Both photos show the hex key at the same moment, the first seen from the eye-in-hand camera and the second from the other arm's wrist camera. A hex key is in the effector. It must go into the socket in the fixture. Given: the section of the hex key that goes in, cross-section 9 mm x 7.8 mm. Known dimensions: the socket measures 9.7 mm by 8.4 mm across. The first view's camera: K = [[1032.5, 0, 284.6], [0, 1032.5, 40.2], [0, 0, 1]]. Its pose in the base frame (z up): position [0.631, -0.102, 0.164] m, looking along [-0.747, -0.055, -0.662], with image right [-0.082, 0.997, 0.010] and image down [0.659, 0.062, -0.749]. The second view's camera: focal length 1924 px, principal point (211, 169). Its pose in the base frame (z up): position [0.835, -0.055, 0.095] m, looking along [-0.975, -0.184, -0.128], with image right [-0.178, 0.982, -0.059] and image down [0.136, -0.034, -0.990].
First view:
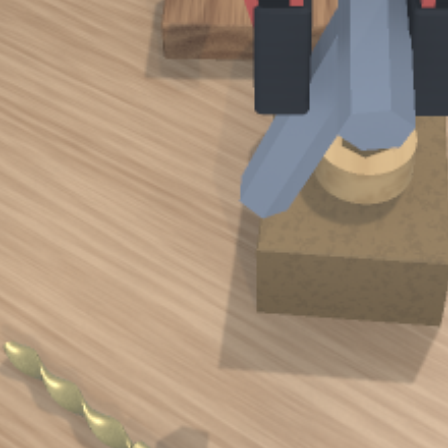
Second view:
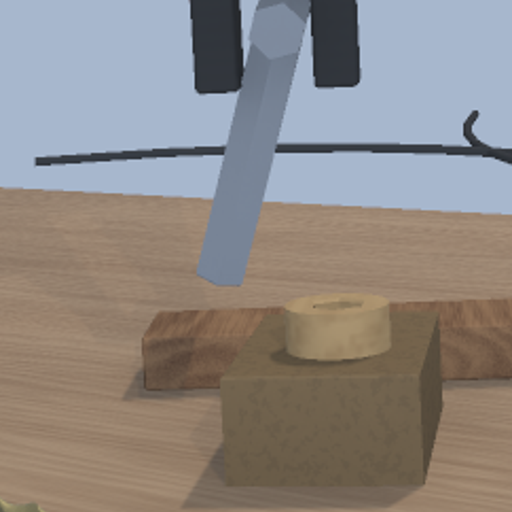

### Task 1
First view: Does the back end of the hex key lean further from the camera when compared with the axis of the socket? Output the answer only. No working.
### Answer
No
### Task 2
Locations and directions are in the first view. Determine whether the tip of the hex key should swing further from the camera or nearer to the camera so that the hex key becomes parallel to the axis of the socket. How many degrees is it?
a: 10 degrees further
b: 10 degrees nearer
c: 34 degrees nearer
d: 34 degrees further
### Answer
b
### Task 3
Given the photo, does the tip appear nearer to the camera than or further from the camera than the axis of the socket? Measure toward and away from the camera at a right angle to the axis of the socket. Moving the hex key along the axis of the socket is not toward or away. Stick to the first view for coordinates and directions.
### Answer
Nearer
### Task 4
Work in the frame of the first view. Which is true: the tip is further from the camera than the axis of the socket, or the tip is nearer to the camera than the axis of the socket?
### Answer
Nearer
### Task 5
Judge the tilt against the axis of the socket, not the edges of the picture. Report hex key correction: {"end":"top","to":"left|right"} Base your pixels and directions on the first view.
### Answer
{"end":"top","to":"left"}
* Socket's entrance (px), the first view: (365, 135)
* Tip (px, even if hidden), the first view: (263, 194)
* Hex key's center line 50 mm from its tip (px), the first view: (380, 5)
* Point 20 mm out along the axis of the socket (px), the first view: (373, 54)
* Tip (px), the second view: (219, 276)
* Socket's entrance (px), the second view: (336, 303)
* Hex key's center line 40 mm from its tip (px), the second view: (274, 50)
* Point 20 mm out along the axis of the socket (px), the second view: (330, 191)
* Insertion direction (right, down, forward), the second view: [0.06, 0.99, 0.13]
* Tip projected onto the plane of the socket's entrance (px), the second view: (223, 334)
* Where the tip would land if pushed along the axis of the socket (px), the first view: (263, 233)
